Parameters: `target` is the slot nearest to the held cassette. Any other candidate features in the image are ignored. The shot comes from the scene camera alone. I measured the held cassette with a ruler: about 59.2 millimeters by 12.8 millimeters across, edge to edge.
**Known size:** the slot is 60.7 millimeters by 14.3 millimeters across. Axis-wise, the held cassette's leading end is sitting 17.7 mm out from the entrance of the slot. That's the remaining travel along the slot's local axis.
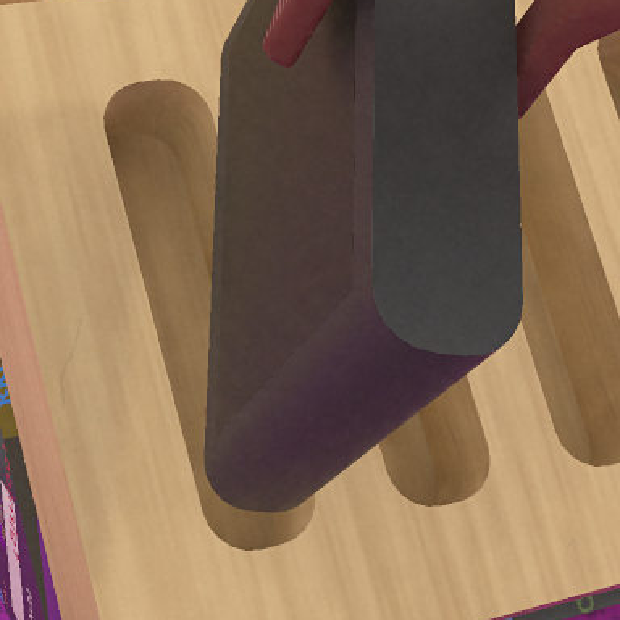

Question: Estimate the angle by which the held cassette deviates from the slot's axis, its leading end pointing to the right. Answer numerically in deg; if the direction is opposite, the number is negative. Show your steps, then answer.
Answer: Leading end at x=267, y=256
50 mm back along its center line: x=416, y=59
If it were straight, that would be at x=426, y=73
The difference has a component of 9.6 px to the left
At about 10.72 px/mm, that's 9.6 / 10.72 = 0.9 mm
Its tail end leans asin(0.9 / 50) = 1° that way, so its leading end points to the right
So: 1

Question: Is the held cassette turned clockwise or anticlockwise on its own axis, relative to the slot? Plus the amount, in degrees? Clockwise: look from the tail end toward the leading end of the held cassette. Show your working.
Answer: Across its leading end, its midline runs from x=212, y=249 to x=321, y=263
Matched to the slot, that would run from x=214, y=265 to x=318, y=247
So it's rolled about 18° clockwise
So: 18 degrees clockwise

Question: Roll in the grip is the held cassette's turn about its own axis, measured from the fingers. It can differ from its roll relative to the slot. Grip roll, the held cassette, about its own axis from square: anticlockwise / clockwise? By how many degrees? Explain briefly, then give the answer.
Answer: Across its leading end, its midline runs from x=212, y=249 to x=321, y=263
Square in the fingers, that would run from x=216, y=233 to x=318, y=278
So it's rolled about 18° anticlockwise
So: 18 degrees anticlockwise

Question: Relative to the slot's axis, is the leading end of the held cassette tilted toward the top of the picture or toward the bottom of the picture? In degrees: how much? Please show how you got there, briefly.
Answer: Leading end at x=267, y=256
50 mm back along its center line: x=416, y=59
If it were straight, that would be at x=426, y=73
The difference has a component of 12.8 px toward the top of the picture
At about 10.28 px/mm, that's 12.8 / 10.28 = 1.2 mm
Its tail end leans asin(1.2 / 50) = 1° that way, so its leading end points toward the bottom of the picture
So: 1 degree down

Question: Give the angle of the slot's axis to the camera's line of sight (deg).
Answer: 23

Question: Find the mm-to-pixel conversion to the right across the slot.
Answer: 8.0

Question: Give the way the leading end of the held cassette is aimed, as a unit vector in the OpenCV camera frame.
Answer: [-0.29, 0.34, 0.90]

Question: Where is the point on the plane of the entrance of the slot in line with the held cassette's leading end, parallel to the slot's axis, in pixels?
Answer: x=227, y=302
